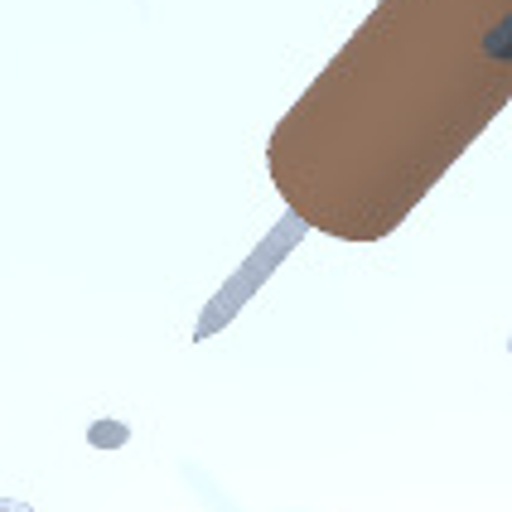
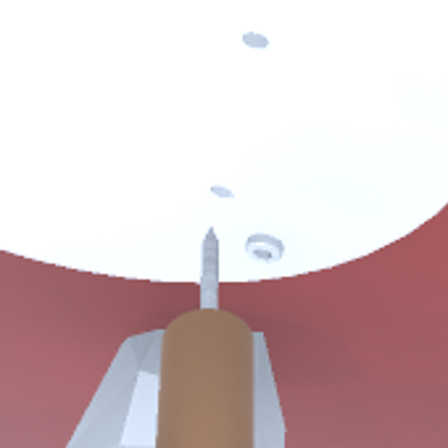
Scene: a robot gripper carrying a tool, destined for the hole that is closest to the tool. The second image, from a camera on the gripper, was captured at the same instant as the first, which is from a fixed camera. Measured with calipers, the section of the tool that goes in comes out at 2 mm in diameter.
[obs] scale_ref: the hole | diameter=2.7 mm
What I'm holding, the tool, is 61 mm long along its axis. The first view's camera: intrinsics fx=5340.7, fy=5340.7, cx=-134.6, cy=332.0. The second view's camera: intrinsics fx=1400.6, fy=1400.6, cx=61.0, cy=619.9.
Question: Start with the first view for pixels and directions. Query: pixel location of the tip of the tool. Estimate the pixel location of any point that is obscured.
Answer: (193, 340)
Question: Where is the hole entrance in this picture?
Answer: (107, 431)
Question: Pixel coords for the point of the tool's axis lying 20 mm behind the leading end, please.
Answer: (336, 176)
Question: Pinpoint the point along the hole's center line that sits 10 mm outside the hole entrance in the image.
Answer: (110, 336)
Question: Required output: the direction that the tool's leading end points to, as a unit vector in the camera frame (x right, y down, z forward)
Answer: [-0.41, 0.53, 0.74]
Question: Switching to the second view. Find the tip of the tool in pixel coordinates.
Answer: (211, 227)
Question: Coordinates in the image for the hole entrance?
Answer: (221, 193)
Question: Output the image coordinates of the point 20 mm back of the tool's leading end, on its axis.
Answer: (207, 343)
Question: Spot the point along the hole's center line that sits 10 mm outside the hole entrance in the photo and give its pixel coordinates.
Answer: (200, 265)
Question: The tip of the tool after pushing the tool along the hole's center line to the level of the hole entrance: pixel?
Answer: (228, 169)
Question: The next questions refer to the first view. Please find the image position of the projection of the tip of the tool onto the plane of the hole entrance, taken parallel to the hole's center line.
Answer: (190, 416)
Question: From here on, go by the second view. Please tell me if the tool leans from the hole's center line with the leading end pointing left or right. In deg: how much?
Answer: 9 deg left
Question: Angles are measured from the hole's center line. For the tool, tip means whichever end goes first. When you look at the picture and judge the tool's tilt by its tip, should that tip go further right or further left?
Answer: The tip should go further right.
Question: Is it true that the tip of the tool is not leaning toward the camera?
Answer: Yes
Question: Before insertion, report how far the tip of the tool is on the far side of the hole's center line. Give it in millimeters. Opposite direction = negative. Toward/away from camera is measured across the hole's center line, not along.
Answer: -5.8
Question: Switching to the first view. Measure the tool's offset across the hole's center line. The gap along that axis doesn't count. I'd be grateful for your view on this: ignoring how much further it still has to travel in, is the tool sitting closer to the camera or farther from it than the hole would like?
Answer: farther
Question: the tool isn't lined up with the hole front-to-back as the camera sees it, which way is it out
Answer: back, away from the camera
